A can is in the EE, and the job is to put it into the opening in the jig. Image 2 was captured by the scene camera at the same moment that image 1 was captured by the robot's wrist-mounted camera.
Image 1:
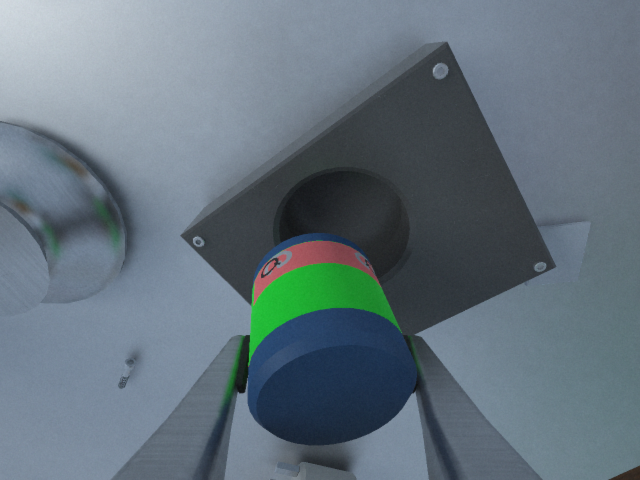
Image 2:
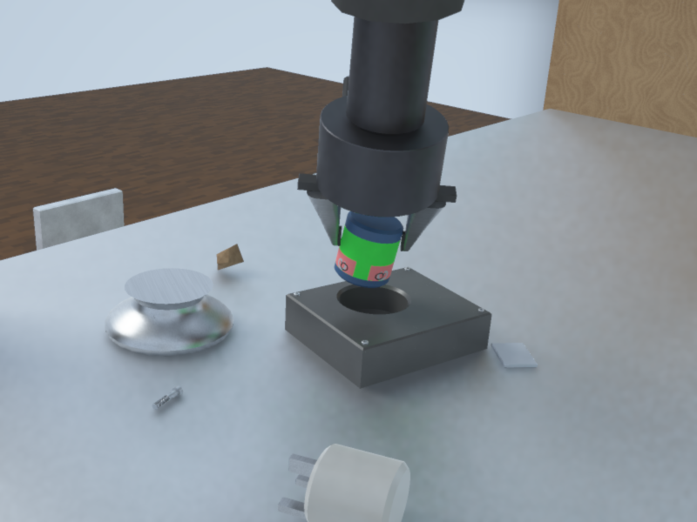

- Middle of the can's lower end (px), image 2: [361, 275]
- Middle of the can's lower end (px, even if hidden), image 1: [313, 281]
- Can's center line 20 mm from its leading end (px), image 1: [321, 325]
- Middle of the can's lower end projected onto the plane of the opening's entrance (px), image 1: [316, 251]
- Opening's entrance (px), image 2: [373, 298]
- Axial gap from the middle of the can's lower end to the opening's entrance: 19.5 mm
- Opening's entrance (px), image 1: [344, 236]
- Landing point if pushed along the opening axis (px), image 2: [359, 301]
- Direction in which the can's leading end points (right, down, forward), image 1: [-0.15, -0.50, 0.85]
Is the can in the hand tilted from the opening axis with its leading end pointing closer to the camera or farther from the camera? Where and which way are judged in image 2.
Farther
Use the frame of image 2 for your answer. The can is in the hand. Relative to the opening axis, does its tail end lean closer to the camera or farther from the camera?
Closer
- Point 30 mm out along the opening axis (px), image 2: [376, 258]
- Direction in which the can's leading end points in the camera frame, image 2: [-0.23, 0.88, 0.42]
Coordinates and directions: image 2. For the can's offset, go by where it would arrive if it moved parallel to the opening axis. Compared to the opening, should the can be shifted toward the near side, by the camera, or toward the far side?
Toward the far side, 6.7 mm.
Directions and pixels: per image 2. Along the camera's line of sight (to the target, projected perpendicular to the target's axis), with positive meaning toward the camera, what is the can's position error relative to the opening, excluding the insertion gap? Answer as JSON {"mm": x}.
{"mm": 6.7}
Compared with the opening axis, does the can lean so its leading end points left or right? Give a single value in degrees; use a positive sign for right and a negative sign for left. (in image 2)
-10
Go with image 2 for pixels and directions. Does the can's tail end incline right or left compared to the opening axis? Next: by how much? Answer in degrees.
10° right
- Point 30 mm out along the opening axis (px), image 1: [346, 284]
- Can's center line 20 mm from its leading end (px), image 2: [368, 249]
